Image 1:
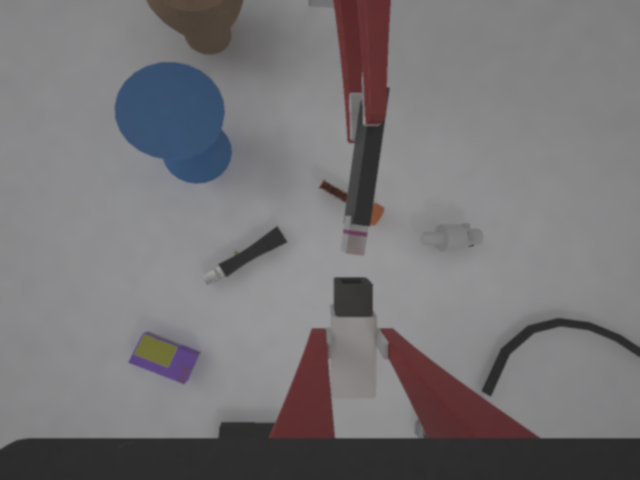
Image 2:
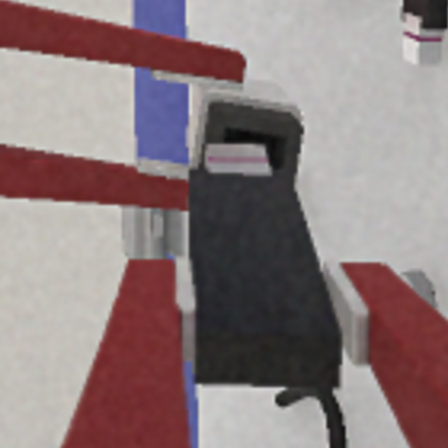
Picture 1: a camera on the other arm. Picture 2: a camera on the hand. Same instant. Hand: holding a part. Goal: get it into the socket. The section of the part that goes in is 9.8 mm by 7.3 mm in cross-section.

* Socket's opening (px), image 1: (352, 280)
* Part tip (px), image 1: (351, 253)
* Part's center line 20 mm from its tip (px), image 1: (359, 202)
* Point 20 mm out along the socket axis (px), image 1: (352, 231)
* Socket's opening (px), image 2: (252, 156)
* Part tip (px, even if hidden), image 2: (234, 163)
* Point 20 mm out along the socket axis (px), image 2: (264, 182)
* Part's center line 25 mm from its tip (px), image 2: (244, 223)
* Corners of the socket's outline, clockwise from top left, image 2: (226, 128), (285, 138), (278, 183), (219, 174)
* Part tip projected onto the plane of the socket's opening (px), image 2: (229, 149)
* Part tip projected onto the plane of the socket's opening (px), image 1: (351, 282)
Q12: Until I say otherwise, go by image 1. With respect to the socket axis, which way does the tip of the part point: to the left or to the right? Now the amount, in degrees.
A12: 8° left
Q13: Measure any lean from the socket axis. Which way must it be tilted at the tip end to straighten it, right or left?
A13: right
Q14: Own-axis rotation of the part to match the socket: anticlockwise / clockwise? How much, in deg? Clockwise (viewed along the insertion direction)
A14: 8° clockwise
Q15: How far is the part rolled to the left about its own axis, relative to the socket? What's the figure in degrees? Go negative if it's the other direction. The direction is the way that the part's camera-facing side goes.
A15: -8
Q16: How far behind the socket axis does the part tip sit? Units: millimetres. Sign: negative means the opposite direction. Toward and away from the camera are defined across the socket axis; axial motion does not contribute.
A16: -4.4
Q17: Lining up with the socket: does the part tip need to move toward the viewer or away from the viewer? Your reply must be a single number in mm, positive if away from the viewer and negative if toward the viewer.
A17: 4.4
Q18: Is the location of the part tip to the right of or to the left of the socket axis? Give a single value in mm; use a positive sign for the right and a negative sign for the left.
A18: -0.1
